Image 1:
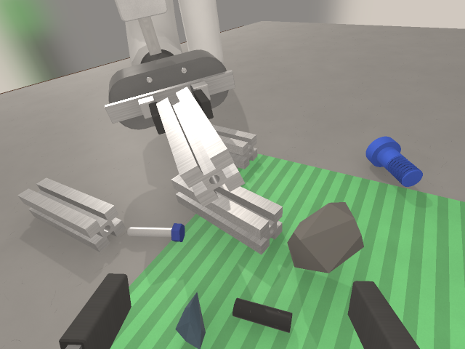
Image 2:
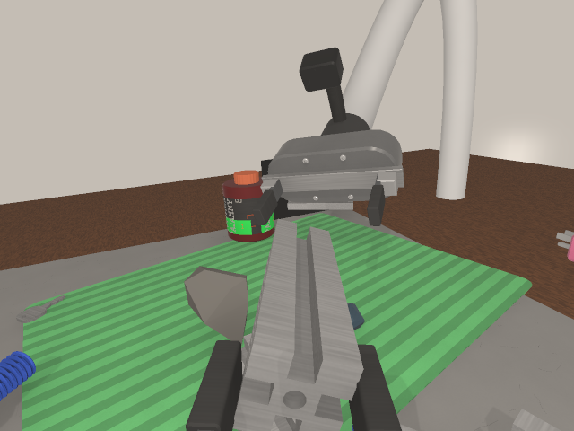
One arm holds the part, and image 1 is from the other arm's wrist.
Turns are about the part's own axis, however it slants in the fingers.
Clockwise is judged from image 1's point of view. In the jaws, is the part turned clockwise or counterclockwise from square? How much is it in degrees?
Counterclockwise, 13°
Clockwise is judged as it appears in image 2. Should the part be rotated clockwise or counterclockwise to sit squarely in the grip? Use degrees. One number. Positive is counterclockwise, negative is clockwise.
13
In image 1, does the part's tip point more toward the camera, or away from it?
Toward
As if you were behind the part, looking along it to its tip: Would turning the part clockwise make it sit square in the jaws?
No
